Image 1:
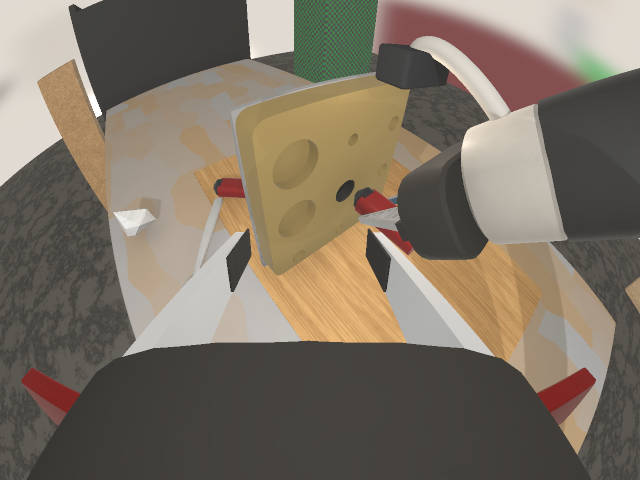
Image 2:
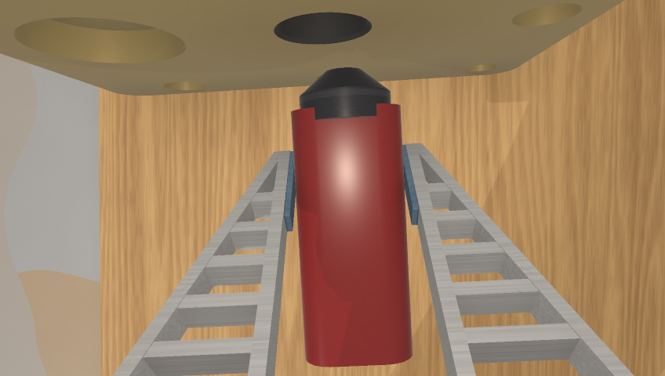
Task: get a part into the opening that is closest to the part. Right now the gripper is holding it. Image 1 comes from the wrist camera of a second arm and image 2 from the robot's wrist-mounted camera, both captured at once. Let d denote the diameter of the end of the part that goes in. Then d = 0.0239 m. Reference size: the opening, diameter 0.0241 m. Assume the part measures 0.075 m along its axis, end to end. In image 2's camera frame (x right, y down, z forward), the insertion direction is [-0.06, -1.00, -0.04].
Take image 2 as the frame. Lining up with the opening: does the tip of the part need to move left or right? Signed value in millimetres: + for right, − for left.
-4.8
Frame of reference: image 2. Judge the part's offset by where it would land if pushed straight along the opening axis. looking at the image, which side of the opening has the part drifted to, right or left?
right
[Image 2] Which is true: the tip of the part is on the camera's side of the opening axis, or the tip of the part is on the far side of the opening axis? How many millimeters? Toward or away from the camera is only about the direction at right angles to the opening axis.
2.3 mm to the camera's side
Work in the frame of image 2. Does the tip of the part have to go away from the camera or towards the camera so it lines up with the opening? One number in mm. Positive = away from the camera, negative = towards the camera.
2.3
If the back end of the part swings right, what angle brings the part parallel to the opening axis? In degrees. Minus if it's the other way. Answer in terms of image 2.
0
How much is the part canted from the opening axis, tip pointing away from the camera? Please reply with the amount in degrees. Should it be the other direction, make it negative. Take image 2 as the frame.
0
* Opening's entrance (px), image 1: [345, 191]
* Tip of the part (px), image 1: [357, 194]
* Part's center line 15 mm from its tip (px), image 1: [369, 203]
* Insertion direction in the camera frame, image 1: [-0.64, -0.62, 0.45]
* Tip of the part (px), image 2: [343, 71]
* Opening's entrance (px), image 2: [323, 30]
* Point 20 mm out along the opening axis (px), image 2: [327, 105]
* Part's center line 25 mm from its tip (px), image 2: [348, 167]
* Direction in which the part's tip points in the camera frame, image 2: [-0.06, -1.00, -0.04]
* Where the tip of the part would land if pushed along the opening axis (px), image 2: [341, 26]
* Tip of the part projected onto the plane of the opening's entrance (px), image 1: [349, 187]
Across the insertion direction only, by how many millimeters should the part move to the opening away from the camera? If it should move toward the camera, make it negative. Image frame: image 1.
-1.6 mm
